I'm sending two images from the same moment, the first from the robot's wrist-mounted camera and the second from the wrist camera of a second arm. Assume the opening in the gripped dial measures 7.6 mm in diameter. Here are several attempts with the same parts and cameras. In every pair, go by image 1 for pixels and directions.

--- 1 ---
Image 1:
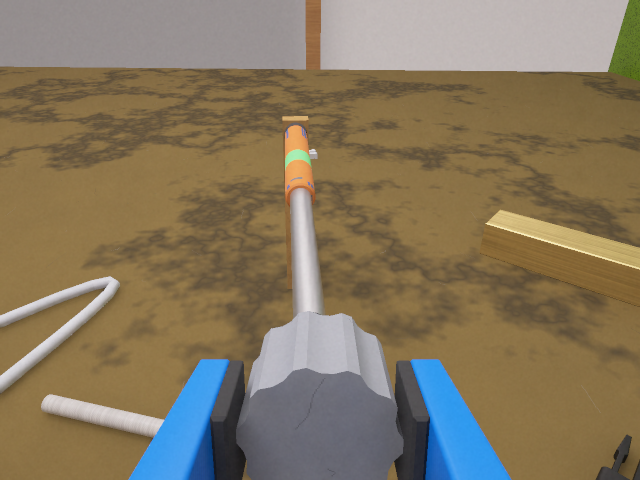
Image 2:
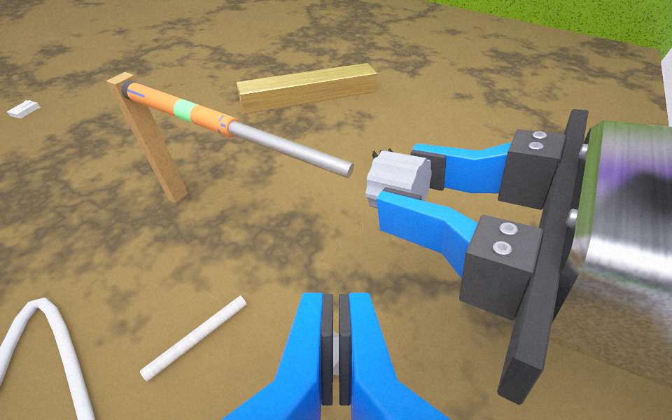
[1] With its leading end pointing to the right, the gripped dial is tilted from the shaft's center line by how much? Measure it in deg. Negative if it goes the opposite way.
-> 3
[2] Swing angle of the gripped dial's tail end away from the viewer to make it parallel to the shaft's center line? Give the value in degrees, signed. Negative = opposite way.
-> 13
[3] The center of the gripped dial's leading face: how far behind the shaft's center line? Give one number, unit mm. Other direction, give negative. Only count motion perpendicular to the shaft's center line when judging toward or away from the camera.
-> 0

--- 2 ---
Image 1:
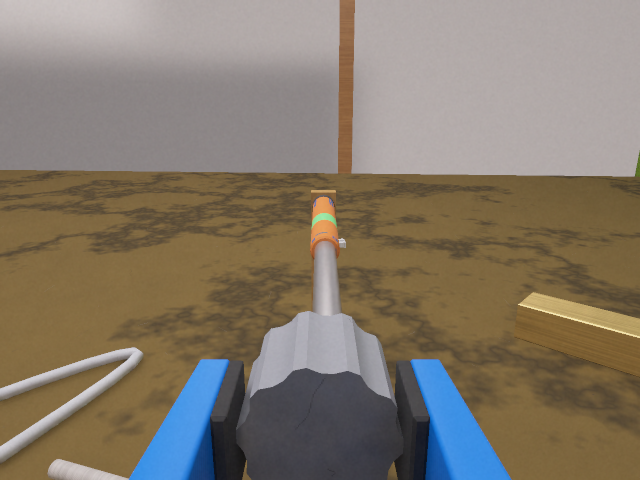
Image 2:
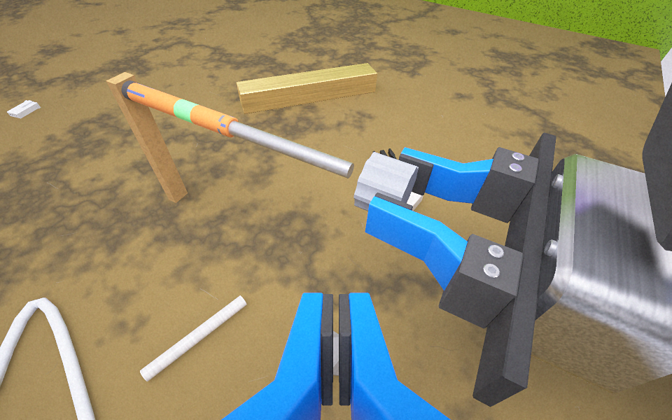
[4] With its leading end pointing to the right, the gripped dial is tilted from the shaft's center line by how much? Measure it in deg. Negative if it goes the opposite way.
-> 0
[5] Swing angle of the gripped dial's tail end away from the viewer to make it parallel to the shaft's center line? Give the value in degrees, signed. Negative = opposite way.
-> 0

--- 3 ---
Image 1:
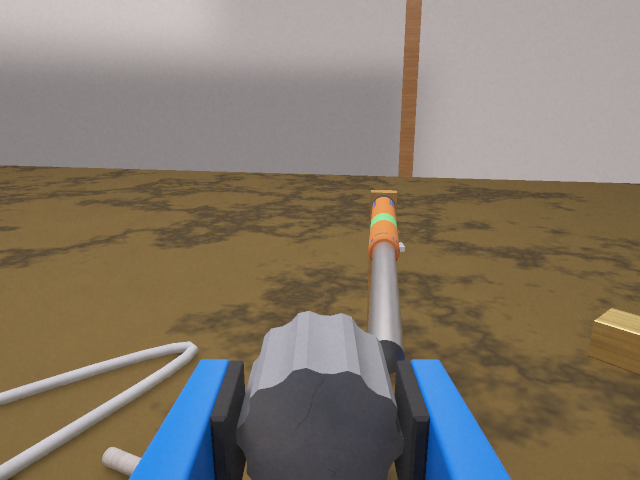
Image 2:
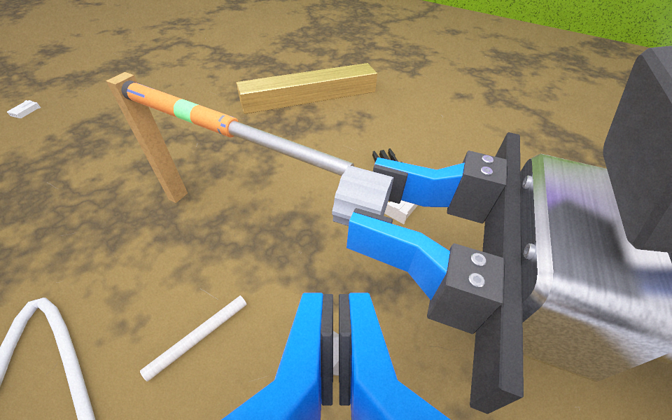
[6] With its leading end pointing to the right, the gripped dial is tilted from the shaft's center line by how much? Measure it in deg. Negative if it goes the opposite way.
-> -7
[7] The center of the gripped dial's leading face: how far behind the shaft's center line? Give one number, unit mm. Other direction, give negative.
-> 4

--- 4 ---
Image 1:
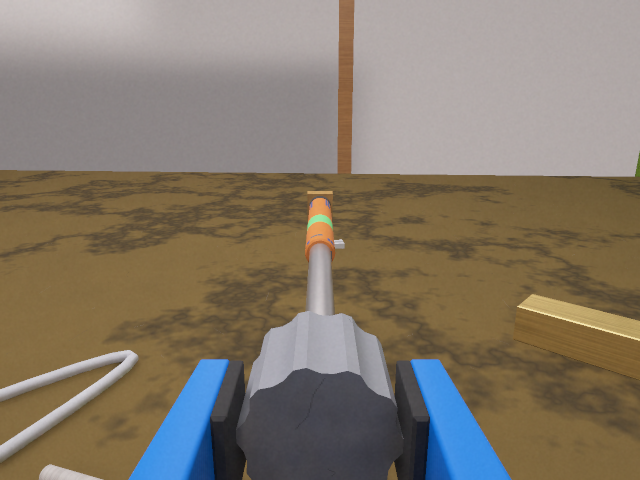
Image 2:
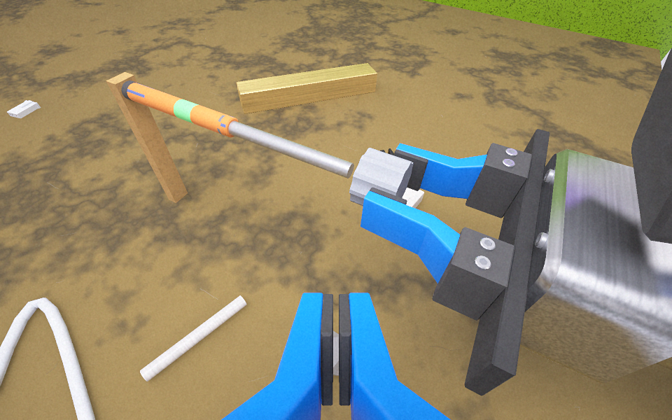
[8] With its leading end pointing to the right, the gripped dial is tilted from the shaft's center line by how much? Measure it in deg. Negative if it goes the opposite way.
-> 0
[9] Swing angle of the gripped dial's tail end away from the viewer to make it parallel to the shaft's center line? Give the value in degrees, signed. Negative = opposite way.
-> 0
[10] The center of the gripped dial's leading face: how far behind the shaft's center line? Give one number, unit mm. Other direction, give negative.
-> 0

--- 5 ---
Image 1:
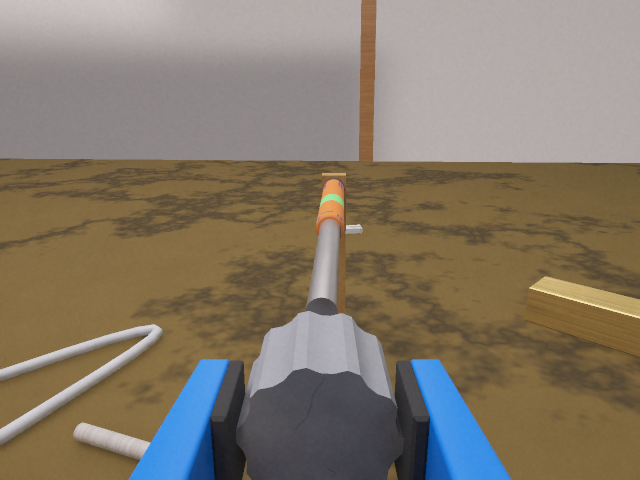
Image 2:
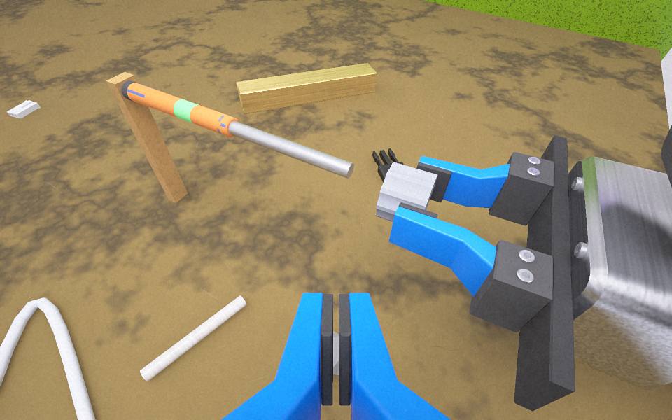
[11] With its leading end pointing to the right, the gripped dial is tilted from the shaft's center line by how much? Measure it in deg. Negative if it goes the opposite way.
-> -3
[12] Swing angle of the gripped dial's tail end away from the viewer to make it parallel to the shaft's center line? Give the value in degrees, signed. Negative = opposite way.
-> 2
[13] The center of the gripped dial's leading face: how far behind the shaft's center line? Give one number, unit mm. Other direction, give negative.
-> 4
